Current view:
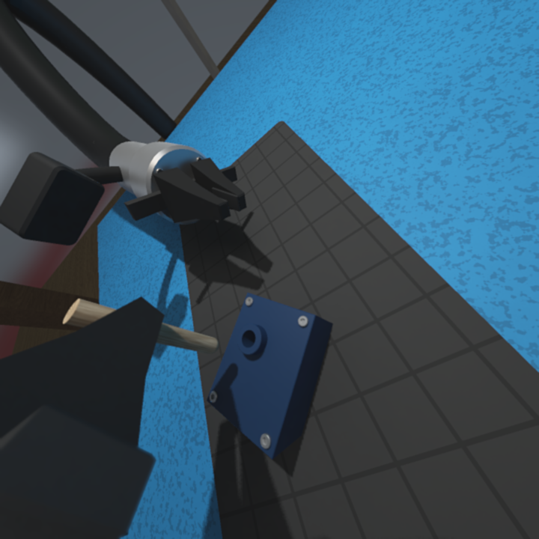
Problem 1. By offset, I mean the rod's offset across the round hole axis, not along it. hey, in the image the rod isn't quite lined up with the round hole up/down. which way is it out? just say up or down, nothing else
down

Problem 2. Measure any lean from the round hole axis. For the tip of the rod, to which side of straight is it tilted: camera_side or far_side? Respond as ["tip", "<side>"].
["tip", "camera_side"]

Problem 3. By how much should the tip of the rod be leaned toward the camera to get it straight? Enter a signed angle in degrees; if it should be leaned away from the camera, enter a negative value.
-5°

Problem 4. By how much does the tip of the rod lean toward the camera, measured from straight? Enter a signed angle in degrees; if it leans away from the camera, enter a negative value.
5°

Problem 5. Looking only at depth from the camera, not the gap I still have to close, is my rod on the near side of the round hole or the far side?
It's on the far side.

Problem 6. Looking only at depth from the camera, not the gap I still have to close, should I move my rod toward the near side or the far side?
Toward the near side.

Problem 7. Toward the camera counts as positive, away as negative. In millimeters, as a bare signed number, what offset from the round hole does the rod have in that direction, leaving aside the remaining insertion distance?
-9

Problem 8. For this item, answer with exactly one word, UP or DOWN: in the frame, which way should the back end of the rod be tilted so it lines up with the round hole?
DOWN
